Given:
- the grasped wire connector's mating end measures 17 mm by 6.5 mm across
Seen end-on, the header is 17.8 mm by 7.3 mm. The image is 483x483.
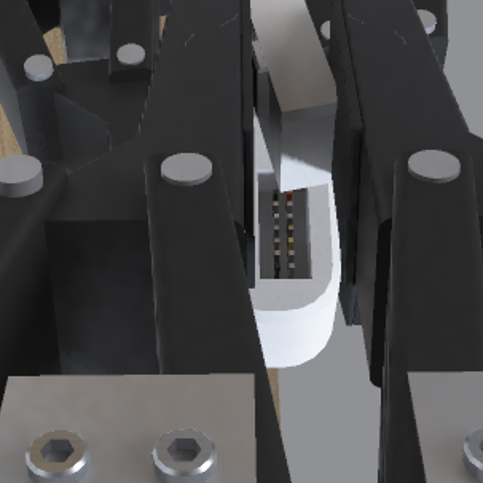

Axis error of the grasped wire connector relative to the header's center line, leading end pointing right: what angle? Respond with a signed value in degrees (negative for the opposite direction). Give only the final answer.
1

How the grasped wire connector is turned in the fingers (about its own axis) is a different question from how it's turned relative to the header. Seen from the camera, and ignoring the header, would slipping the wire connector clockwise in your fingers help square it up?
Yes

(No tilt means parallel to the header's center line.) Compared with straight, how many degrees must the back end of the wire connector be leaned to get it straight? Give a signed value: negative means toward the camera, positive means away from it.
-7°

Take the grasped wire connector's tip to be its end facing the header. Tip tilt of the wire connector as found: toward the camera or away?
As found, the tip is tilted 7° toward the camera.

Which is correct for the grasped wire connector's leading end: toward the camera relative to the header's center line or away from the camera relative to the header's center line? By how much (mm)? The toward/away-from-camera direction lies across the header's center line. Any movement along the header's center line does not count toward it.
Toward, 0.3 mm

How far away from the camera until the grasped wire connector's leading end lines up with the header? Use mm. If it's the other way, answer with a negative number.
0.3

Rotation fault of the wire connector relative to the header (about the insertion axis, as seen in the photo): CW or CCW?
CCW

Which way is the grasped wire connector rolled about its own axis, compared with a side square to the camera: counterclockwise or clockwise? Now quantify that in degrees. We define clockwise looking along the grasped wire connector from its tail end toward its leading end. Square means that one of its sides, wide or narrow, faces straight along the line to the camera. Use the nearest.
Counterclockwise, 16 degrees

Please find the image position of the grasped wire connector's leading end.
(288, 136)

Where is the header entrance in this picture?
(284, 222)

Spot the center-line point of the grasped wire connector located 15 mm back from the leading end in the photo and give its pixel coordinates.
(291, 55)

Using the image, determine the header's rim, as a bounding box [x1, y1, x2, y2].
[257, 169, 312, 279]

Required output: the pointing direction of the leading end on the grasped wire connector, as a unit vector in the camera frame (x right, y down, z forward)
[0.02, 0.66, 0.75]

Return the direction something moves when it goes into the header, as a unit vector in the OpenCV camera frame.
[0.00, 0.57, 0.82]

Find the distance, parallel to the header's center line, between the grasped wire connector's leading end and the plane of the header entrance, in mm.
23.2 mm

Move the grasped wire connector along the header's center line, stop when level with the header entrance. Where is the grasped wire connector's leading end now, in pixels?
(282, 224)
